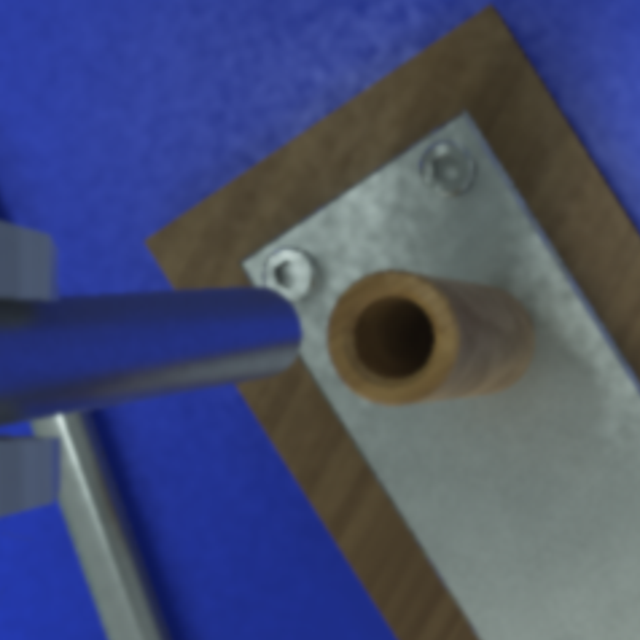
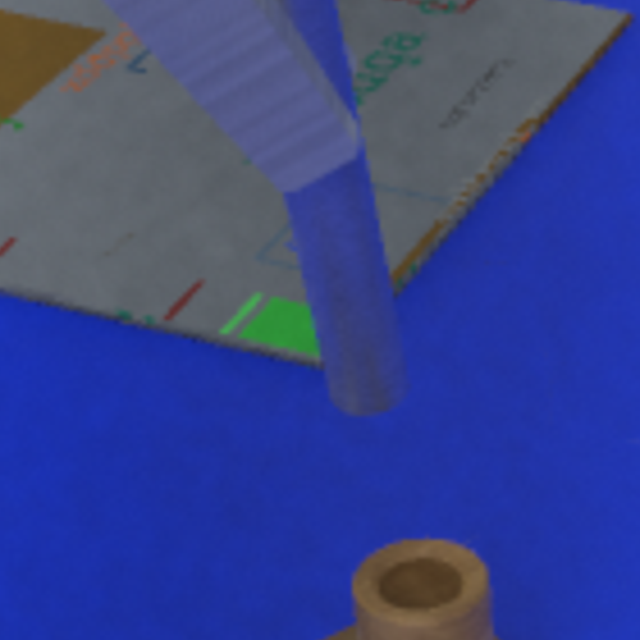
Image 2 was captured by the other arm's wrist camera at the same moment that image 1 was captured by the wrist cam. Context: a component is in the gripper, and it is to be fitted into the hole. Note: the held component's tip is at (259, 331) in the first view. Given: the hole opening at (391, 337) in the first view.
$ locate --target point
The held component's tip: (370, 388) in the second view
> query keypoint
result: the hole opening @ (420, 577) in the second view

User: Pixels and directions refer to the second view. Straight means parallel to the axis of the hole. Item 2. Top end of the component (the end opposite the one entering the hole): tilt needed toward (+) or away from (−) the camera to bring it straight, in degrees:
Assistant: -4°
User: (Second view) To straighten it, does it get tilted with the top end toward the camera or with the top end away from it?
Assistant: Top away
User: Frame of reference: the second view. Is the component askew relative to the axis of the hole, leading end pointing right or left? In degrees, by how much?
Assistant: Right, 5°
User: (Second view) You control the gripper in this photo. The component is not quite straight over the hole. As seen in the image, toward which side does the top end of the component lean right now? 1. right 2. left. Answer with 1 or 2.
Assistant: 2
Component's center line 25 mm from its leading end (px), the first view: (51, 356)
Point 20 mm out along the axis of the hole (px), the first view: (308, 335)
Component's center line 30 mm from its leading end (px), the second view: (310, 108)
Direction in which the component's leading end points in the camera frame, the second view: [0.07, 0.64, 0.76]
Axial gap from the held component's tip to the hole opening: 2.23 cm
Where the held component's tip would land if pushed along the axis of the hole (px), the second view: (388, 578)
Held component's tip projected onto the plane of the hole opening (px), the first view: (360, 334)
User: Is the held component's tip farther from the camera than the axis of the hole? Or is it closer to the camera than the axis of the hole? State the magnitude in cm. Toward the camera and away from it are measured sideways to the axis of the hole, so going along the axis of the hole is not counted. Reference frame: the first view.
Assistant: Farther, 0.32 cm
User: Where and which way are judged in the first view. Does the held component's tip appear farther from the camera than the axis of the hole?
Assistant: Yes
